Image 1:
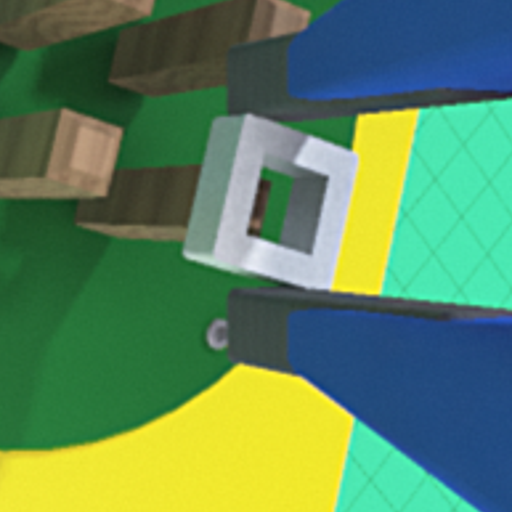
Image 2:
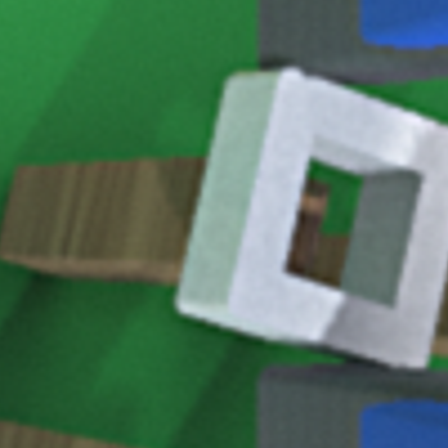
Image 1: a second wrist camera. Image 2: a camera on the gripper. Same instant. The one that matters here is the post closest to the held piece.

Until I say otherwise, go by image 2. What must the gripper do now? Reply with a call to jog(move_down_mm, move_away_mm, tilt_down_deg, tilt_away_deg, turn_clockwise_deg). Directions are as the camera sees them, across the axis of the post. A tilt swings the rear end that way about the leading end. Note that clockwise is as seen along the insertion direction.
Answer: jog(0.0, 0.1, 0, 0, 0)
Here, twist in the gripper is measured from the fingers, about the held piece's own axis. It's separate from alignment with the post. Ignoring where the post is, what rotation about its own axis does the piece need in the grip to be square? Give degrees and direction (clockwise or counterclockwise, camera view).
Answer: 15° counterclockwise
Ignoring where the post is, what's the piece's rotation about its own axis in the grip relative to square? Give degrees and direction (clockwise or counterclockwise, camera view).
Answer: 15° clockwise
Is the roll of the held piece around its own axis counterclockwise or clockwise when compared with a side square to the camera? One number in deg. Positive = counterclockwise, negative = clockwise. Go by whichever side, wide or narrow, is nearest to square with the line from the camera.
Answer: -16
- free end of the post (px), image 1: (247, 204)
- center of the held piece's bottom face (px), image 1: (254, 204)
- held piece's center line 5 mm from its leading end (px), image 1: (280, 204)
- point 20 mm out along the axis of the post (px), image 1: (361, 204)
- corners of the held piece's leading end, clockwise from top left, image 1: (212, 115), (323, 156), (294, 290), (180, 256)
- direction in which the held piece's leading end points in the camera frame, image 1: [-0.40, 0.00, 0.91]
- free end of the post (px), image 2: (288, 223)
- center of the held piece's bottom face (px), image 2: (297, 222)
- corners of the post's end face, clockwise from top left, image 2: (269, 182), (322, 200), (307, 264), (254, 246)
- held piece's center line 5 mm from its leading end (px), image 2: (340, 222)
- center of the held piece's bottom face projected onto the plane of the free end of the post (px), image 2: (287, 222)
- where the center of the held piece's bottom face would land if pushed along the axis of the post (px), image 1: (248, 204)
